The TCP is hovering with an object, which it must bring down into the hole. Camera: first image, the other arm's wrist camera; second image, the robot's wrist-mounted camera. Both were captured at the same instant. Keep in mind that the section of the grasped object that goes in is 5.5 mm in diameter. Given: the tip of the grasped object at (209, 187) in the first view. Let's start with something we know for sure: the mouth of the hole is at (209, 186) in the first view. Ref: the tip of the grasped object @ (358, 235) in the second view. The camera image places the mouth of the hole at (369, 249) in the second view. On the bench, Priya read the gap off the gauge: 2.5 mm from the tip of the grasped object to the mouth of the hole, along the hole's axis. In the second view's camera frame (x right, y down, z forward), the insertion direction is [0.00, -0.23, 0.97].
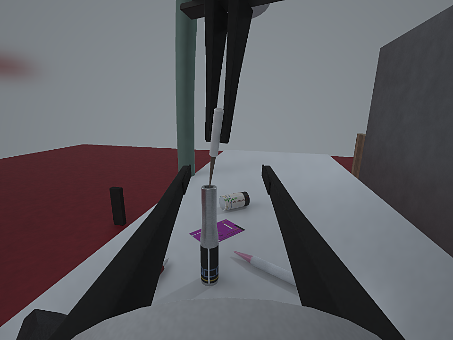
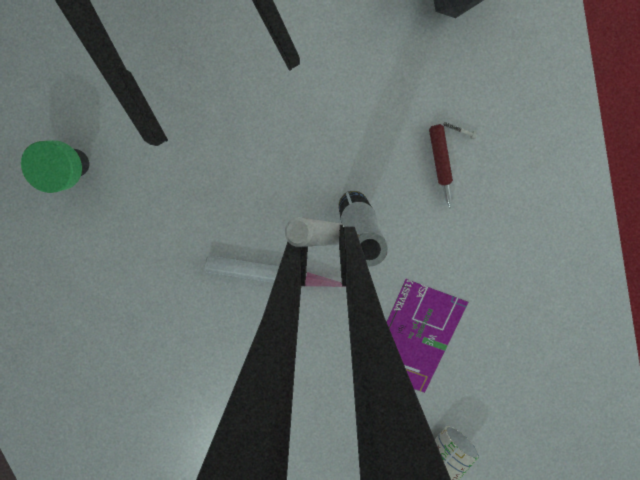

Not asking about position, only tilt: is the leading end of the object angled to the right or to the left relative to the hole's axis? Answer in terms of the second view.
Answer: right
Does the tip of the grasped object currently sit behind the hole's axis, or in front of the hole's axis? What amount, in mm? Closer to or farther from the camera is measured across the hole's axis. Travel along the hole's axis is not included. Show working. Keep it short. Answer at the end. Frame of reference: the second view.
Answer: The second view: leading end at (358, 235), hole at (369, 249)
The first view: leading end at (209, 187), hole at (209, 186)
Let g be the gap along the axis, d the offset away from the second view's camera, and s the offset to the right in the second view
s ≈ -2.8 mm
In the second view it looks -8.1 mm out along the axis: 0.28 g + 0.96 d + 0.02 s = -8.1
In the first view it looks -0.7 mm out along the axis: 0.95 g + 0.32 d + 0.08 s = -0.7
Solving: g = 2.6 mm, d = -9.1 mm
=> in front, 9.1 mm
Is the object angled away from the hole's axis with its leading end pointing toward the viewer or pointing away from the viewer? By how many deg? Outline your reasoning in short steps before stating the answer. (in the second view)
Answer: Leading end at (358, 235)
50 mm back along its center line: (332, 233)
If it were straight, that would be at (368, 266)
The difference has a component of 40.5 px toward the viewer
At about 2.59 px/mm, that's 40.5 / 2.59 = 15.6 mm
Its back end leans asin(15.6 / 50) = 18° that way, so its leading end points away from the viewer
=> away, 18°
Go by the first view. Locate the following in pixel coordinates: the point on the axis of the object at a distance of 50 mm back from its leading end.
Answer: (214, 148)
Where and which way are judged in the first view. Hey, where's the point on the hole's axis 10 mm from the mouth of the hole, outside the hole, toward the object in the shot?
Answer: (208, 178)
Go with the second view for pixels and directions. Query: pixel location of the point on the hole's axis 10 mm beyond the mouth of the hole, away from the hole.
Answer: (371, 255)
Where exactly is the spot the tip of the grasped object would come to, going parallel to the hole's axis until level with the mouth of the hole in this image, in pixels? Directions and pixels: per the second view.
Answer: (358, 234)
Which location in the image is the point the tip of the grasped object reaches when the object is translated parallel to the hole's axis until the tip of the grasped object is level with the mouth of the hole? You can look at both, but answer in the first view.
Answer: (209, 189)
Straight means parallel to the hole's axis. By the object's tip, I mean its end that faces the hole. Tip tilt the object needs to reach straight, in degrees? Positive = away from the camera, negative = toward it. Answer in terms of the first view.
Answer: -20°
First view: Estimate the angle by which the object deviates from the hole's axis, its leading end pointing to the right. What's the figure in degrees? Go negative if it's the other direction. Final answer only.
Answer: -6
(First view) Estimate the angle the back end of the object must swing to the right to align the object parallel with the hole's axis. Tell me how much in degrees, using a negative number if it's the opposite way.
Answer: -6
